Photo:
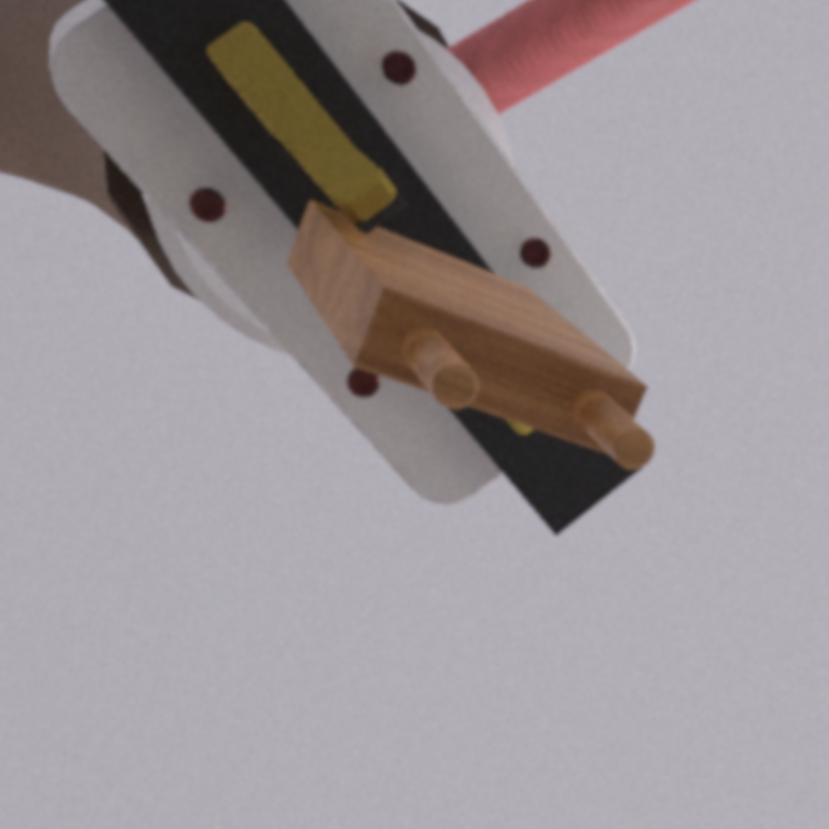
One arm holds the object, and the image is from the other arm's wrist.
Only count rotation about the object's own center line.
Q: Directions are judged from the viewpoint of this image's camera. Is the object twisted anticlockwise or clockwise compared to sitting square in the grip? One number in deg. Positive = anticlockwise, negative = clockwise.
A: 31
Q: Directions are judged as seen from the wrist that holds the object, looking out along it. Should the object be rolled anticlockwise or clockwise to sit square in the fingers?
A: Anticlockwise
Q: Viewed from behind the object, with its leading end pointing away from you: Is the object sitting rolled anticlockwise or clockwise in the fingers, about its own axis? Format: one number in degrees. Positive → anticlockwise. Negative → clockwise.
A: -31
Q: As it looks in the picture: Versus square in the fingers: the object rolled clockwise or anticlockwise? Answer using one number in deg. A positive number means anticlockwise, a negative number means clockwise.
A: 31
